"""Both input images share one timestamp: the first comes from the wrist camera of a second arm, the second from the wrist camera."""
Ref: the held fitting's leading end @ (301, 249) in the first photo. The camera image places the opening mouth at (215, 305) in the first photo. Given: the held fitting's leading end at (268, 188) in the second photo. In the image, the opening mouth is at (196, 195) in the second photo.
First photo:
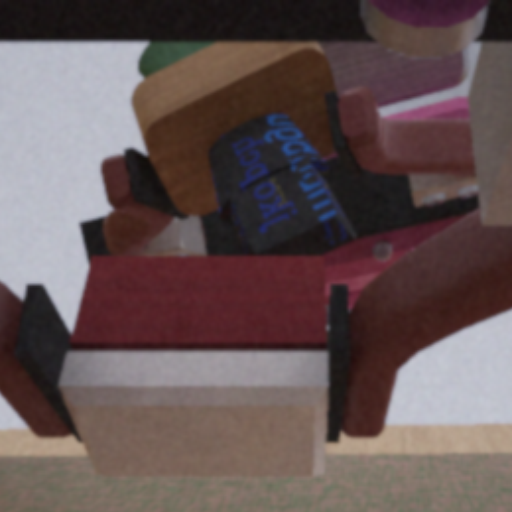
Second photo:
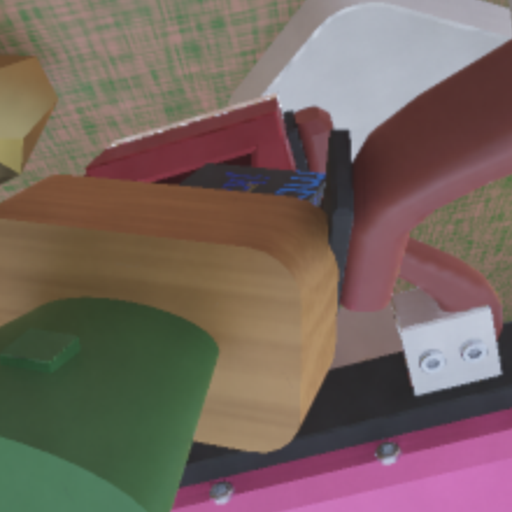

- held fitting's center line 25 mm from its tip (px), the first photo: (257, 157)
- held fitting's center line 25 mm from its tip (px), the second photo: (200, 257)
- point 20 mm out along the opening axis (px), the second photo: (181, 232)
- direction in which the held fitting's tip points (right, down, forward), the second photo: [0.31, -0.44, 0.84]
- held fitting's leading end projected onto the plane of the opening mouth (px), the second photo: (270, 168)
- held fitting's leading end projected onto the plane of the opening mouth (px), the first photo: (301, 309)
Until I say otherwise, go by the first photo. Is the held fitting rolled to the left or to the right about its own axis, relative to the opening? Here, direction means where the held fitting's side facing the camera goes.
left
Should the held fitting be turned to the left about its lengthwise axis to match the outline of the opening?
no
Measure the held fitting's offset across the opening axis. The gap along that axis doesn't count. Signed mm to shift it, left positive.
12.0 mm
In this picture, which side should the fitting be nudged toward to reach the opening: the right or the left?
It should be nudged toward the left.
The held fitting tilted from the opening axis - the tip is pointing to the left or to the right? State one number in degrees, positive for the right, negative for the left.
+17
